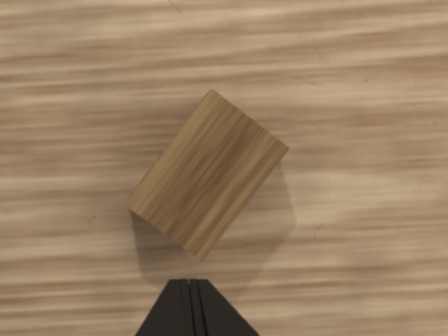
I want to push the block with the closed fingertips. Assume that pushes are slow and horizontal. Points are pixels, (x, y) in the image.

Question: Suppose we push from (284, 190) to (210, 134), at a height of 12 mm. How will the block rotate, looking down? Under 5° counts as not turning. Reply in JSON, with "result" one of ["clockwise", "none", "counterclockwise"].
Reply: {"result": "counterclockwise"}
